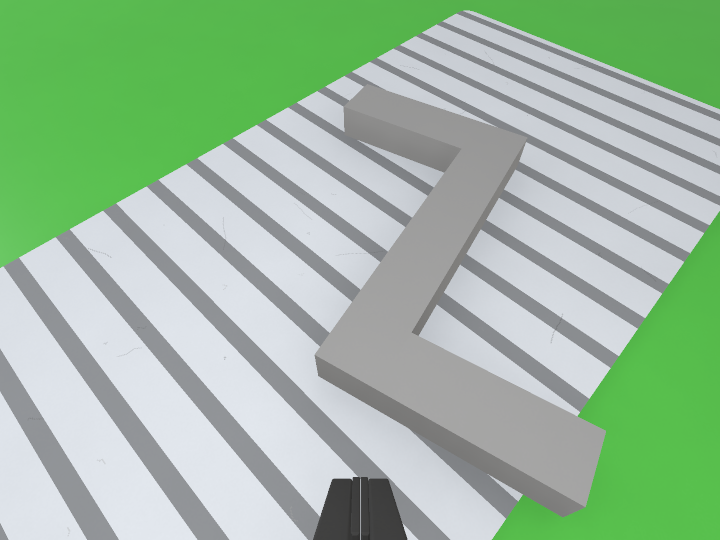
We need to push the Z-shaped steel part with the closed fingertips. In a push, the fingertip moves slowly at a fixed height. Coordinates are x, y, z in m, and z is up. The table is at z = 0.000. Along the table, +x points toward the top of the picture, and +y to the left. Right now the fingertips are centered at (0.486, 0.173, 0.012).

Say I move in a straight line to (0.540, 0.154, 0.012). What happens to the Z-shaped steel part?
It slides along with almost no turn.

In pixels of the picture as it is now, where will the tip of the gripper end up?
(412, 331)

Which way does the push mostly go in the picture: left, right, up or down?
up

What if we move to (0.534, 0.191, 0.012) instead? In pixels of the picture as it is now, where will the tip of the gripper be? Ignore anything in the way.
(307, 344)
